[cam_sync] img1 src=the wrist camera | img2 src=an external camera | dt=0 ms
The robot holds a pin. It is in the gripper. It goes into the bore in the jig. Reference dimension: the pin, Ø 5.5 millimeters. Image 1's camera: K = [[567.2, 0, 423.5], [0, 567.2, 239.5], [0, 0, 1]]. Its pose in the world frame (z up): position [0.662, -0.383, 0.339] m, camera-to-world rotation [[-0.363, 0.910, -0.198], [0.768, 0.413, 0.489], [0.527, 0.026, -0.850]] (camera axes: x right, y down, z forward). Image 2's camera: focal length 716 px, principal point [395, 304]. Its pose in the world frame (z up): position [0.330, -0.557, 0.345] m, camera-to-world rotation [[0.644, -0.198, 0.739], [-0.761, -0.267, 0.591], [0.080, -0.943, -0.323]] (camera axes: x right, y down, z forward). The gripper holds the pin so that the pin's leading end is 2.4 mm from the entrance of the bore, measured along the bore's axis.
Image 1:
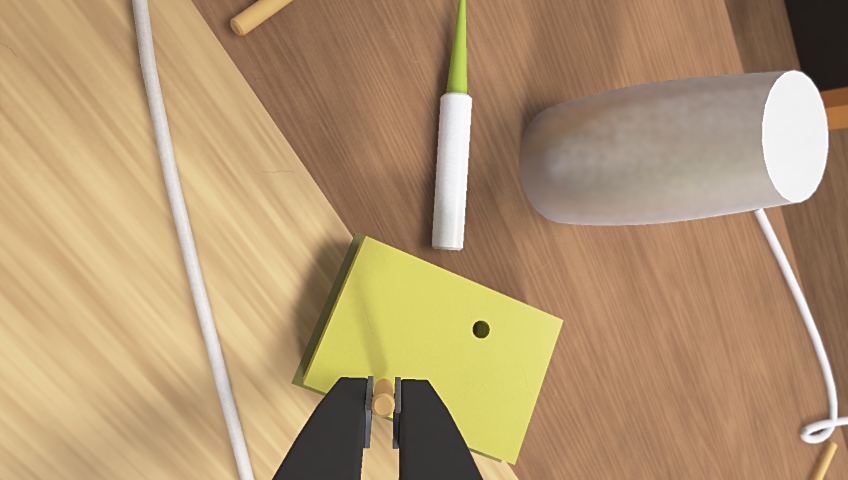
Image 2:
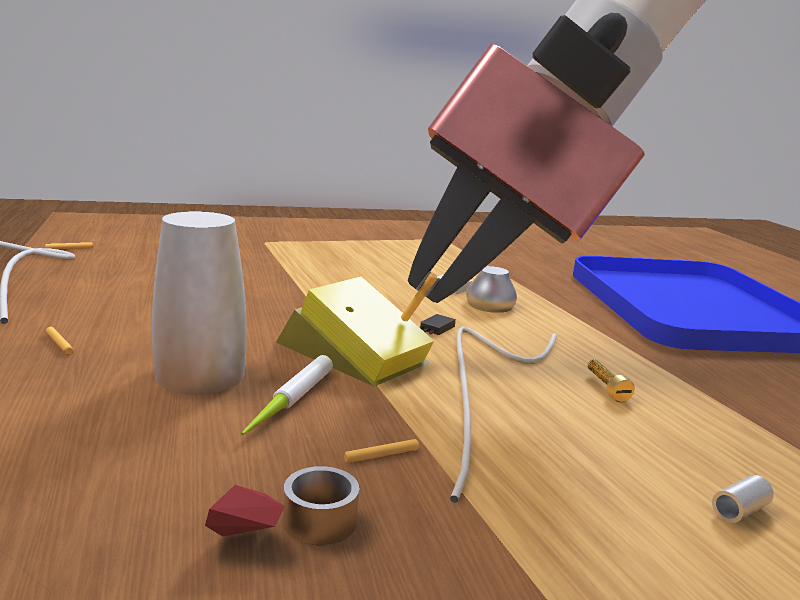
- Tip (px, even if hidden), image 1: [383, 387]
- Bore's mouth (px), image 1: [481, 329]
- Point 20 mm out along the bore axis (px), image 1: [502, 331]
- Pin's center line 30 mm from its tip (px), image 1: [383, 400]
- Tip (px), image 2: [403, 319]
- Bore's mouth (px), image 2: [349, 309]
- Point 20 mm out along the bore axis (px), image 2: [360, 284]
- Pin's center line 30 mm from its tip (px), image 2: [426, 286]
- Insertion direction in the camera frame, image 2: [-0.35, 0.78, 0.52]
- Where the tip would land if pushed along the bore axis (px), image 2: [402, 322]
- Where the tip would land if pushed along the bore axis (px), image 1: [382, 386]
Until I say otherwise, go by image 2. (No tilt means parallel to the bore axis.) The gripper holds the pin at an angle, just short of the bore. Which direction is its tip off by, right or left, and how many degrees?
Left, 8 degrees
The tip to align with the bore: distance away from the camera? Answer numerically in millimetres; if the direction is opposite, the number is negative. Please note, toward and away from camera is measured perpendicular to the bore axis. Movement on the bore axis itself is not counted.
-11.6
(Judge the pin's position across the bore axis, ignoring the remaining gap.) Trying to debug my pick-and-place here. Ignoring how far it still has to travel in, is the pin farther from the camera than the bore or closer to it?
Farther
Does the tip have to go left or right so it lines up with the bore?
Left
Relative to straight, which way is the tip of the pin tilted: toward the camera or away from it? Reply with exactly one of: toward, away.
away
